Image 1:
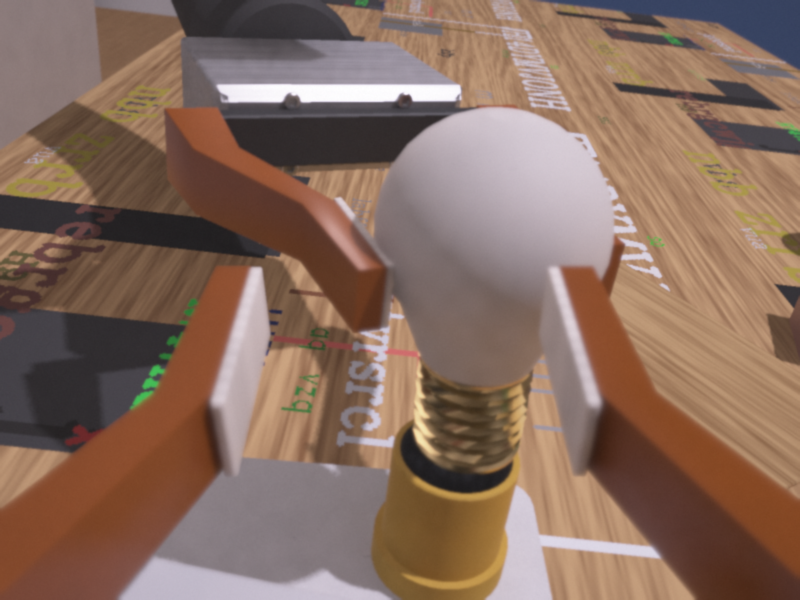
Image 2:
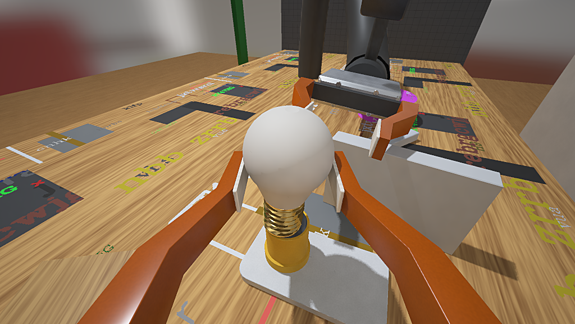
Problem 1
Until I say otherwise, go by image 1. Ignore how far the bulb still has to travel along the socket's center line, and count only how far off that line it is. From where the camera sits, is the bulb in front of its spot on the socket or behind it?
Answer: behind

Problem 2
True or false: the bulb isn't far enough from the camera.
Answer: False

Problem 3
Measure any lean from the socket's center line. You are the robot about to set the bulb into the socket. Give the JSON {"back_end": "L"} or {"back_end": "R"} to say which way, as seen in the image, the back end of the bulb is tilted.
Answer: {"back_end": "L"}

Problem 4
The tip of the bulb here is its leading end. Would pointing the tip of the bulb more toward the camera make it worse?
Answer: No

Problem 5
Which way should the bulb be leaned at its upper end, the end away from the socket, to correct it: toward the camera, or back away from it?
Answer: Back away from it

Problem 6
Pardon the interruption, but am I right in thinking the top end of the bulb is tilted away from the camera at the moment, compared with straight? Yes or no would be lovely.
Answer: No

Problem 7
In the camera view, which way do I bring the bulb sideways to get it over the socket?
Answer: To the left

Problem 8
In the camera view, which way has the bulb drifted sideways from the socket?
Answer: To the right
